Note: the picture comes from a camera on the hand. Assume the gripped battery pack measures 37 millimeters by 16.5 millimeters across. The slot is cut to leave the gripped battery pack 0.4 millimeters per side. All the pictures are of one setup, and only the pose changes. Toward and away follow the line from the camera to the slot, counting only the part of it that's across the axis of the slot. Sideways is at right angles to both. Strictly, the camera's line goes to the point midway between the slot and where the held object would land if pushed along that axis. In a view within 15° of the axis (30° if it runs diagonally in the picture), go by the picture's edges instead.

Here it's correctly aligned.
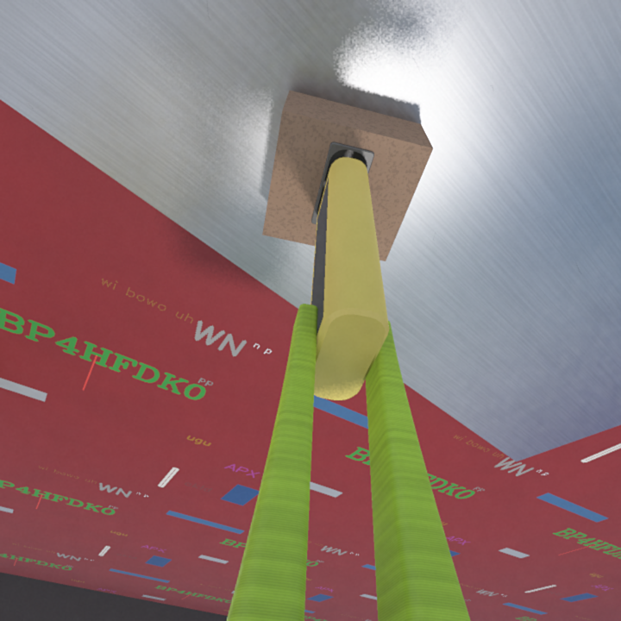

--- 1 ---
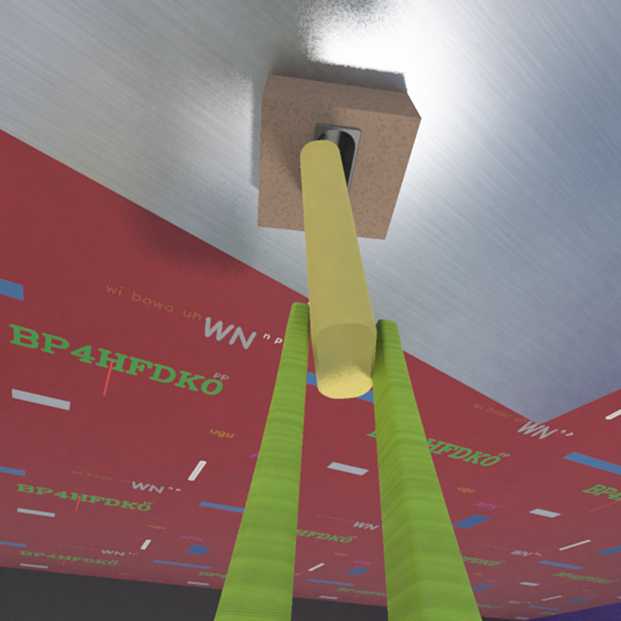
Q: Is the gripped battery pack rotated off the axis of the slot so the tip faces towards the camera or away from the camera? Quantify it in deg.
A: Towards, 3°
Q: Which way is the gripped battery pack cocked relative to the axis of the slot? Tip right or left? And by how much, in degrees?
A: Left, 3°
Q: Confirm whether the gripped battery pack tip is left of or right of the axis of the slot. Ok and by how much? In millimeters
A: Left, 4 mm
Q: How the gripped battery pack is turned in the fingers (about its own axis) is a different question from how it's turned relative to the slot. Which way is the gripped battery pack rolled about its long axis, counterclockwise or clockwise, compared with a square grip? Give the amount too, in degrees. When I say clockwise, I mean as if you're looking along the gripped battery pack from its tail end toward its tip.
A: Counterclockwise, 17°
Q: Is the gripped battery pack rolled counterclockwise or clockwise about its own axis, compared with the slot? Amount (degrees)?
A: Counterclockwise, 12°
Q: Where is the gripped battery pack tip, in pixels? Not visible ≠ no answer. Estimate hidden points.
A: (321, 181)
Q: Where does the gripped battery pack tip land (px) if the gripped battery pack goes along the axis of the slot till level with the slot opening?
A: (321, 172)
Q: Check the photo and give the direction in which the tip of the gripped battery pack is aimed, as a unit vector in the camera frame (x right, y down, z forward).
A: [-0.05, -0.73, 0.68]

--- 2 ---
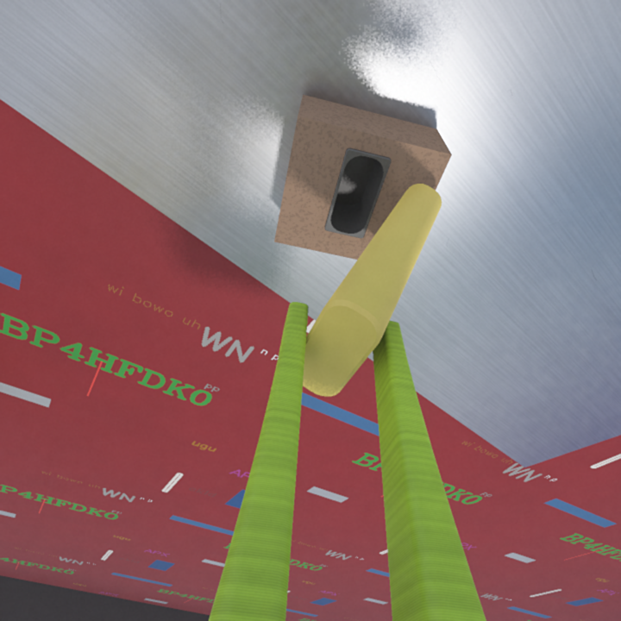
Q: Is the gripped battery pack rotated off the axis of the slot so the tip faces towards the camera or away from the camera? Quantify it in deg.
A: Away, 12°
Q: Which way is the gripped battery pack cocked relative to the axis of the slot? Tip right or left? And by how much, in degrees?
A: Right, 18°
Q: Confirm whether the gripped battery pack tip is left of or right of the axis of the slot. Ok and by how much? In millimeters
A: Right, 21 mm
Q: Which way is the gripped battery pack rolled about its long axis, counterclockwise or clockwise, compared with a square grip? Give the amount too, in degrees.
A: Clockwise, 10°
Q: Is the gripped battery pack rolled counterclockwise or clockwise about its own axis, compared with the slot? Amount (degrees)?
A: Clockwise, 10°
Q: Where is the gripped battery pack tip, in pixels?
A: (408, 222)
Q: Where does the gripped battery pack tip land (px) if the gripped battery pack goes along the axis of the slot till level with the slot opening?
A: (406, 214)
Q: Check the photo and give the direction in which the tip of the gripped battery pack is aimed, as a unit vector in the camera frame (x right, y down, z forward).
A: [0.40, -0.53, 0.74]

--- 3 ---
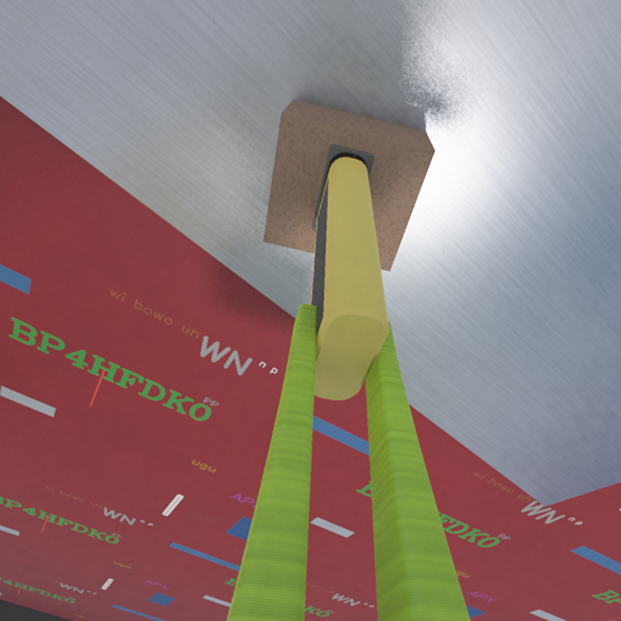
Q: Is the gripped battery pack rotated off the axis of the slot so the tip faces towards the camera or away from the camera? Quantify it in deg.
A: Towards, 5°
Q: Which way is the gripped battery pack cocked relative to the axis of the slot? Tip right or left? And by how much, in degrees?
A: Left, 4°
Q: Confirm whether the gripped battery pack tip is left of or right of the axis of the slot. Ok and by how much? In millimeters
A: 0 mm
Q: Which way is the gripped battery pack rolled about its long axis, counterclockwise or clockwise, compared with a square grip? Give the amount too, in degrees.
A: 0°
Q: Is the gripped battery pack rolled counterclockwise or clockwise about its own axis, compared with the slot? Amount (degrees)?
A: Clockwise, 2°
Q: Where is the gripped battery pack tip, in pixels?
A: (341, 197)
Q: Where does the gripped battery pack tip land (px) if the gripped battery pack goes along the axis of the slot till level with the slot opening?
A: (341, 196)
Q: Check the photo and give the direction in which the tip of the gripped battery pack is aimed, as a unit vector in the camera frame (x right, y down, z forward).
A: [0.05, -0.67, 0.74]

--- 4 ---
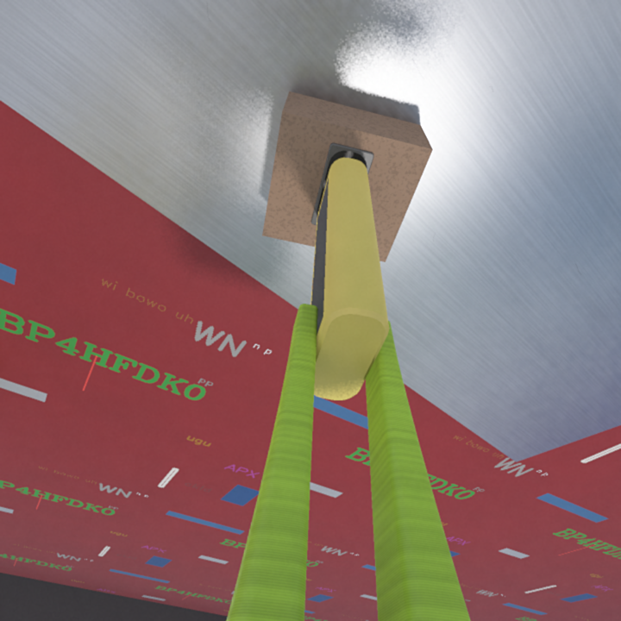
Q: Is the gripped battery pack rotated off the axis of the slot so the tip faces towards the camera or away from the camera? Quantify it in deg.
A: 0°
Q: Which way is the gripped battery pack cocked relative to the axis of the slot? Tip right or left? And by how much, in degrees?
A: 0°
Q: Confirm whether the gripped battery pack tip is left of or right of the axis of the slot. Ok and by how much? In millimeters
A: 0 mm
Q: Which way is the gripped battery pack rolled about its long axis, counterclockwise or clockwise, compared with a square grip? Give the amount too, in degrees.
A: 0°
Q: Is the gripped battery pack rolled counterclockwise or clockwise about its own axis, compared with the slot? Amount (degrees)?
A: 0°
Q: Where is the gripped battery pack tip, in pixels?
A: (340, 197)
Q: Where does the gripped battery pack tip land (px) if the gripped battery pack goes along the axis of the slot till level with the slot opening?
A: (340, 191)
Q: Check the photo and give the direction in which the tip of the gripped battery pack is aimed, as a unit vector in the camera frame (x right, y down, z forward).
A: [0.05, -0.66, 0.75]

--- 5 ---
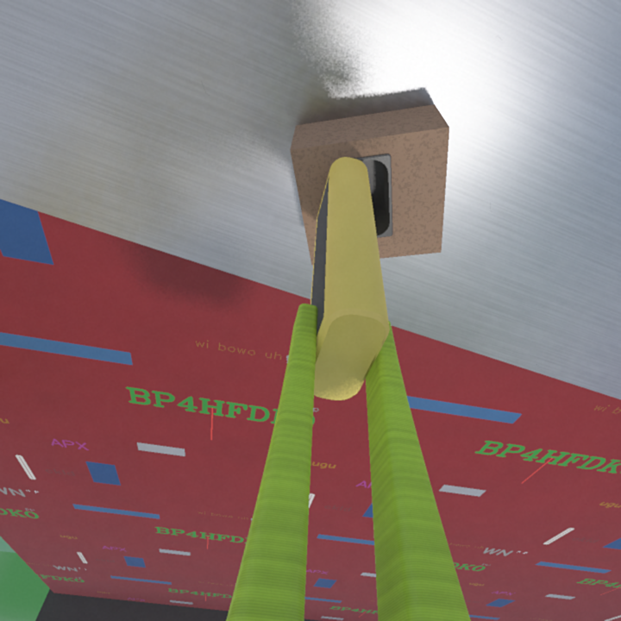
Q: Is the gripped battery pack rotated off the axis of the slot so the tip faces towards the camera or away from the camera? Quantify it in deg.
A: 0°
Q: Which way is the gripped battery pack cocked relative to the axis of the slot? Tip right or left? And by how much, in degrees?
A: 0°
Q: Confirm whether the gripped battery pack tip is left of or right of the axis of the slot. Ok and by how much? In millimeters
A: Left, 13 mm
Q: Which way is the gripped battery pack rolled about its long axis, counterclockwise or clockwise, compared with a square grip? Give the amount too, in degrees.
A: Clockwise, 1°
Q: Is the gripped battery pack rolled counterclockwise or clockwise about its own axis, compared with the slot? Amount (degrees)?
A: Clockwise, 22°
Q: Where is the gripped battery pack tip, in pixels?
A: (341, 197)
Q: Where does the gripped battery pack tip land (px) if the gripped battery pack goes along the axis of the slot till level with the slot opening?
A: (340, 194)
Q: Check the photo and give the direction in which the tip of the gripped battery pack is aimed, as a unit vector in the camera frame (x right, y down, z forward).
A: [0.05, -0.67, 0.74]

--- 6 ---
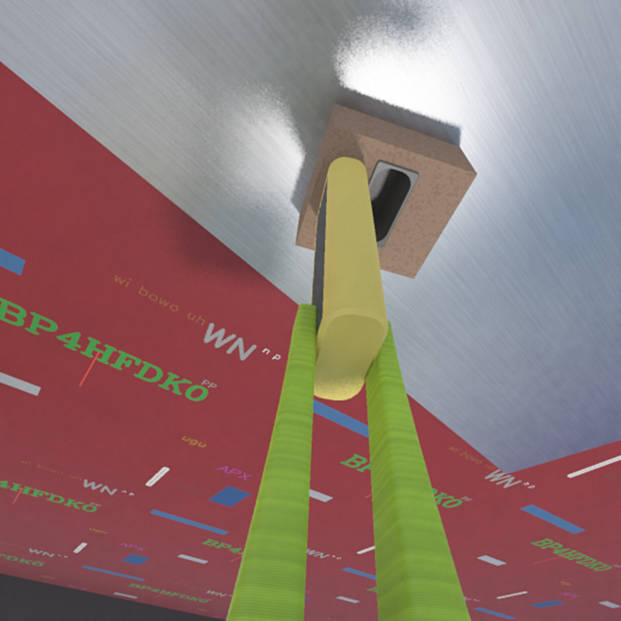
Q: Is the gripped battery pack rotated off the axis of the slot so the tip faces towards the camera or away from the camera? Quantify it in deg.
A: 0°
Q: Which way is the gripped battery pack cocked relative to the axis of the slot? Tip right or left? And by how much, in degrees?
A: 0°
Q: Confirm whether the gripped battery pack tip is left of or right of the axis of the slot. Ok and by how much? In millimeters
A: Left, 18 mm
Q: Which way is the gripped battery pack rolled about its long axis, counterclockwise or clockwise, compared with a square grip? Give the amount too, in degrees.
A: Counterclockwise, 1°
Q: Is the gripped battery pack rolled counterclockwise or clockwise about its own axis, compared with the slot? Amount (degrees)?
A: Counterclockwise, 5°
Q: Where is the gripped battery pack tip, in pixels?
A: (340, 197)
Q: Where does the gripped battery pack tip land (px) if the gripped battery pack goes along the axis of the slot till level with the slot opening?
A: (340, 194)
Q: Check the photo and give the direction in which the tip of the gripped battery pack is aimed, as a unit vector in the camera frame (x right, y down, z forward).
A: [0.05, -0.67, 0.74]

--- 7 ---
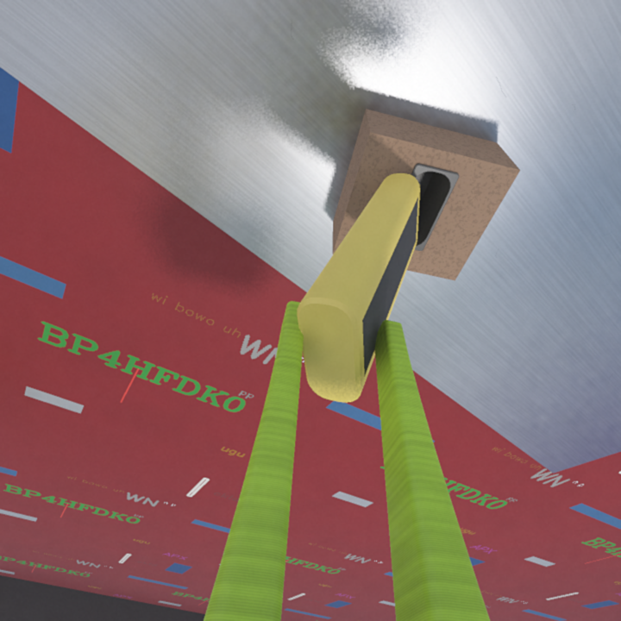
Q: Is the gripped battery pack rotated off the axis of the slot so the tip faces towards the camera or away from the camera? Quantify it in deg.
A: Away, 11°
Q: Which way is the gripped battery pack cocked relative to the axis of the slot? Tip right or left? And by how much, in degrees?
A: Right, 16°
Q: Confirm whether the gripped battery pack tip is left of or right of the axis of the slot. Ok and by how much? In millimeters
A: Left, 9 mm
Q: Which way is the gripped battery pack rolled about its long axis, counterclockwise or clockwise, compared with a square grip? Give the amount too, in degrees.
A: Counterclockwise, 20°
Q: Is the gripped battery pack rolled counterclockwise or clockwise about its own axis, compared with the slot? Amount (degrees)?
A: Counterclockwise, 20°
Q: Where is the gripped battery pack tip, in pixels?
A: (400, 214)
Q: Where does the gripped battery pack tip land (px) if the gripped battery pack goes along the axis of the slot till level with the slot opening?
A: (399, 210)
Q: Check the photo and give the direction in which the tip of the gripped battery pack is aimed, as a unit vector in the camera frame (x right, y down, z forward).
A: [0.36, -0.57, 0.73]
